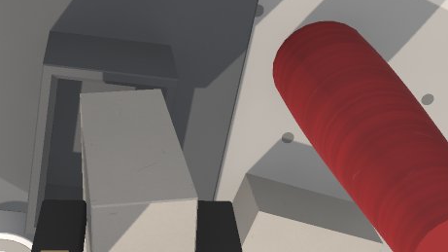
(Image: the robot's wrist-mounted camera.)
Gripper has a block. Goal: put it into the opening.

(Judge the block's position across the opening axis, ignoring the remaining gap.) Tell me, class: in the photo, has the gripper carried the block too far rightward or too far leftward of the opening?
It has carried it too far rightward.

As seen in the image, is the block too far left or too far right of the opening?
Too far right

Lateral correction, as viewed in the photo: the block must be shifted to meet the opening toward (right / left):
Left

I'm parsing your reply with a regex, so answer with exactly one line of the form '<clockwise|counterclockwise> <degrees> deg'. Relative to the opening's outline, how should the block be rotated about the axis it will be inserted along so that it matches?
clockwise 8 deg

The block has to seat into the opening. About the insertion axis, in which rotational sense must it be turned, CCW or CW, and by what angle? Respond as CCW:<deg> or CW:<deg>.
CW:8

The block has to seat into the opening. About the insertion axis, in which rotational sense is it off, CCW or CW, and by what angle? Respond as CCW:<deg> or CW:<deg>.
CCW:8

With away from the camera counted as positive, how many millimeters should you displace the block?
8.0 mm

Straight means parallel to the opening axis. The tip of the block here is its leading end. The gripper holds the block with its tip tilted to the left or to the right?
The tip is tilted to the left.

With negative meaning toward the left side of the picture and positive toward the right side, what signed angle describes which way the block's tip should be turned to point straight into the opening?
+5°
